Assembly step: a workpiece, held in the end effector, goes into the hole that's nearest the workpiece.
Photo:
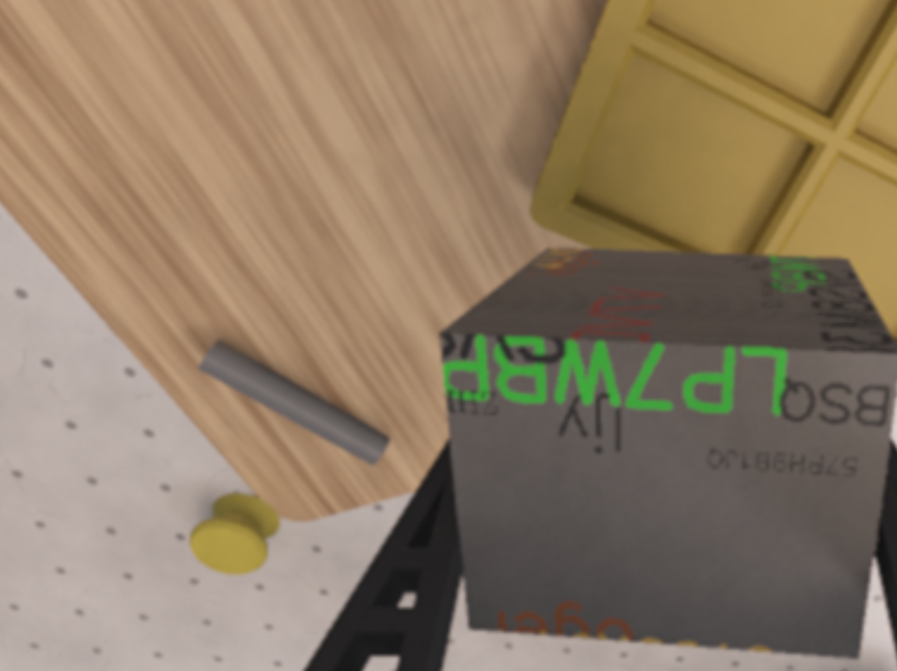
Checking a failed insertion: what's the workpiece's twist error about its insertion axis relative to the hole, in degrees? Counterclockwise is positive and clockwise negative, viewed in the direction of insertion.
25°
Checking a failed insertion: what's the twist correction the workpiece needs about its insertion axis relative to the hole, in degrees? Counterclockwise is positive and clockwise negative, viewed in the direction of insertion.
-25°
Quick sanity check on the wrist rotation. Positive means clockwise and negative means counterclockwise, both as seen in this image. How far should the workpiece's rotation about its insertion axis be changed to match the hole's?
25°
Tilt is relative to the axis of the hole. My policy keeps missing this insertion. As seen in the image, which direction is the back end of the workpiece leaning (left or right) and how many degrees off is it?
Left, 5 degrees
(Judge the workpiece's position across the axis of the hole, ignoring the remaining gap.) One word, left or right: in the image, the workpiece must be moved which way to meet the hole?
right
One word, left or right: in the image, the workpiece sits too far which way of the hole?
left
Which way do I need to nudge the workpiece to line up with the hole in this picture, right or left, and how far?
Right, 4 mm
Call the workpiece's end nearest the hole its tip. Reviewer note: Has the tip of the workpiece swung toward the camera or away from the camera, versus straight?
The tip has swung 15° away from the camera.
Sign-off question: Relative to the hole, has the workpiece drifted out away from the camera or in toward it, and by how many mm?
Out away from the camera, 3 mm
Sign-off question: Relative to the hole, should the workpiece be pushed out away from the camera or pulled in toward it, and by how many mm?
In toward the camera, 3 mm
